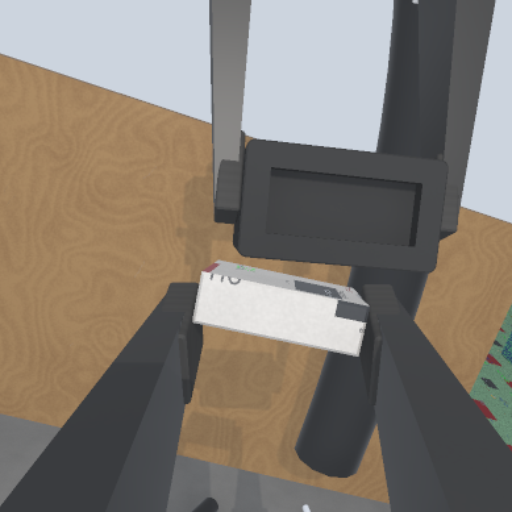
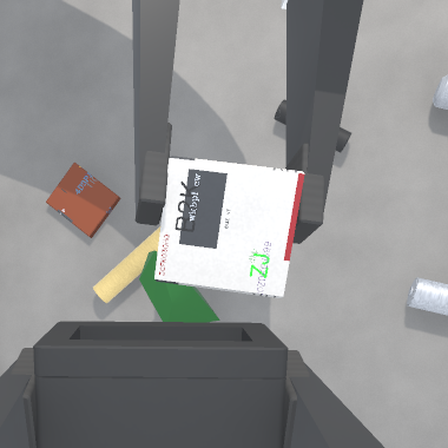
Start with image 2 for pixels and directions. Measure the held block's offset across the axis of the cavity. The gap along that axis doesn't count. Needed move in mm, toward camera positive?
22 mm
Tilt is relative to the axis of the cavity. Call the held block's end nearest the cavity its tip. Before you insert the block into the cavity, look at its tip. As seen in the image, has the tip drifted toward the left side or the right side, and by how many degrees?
The left side, 6.6 degrees
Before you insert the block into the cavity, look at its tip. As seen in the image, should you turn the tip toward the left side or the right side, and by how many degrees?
The right side, 6.6 degrees
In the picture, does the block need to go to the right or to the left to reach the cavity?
It needs to go to the left.
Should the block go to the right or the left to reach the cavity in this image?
The left
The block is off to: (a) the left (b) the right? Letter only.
b
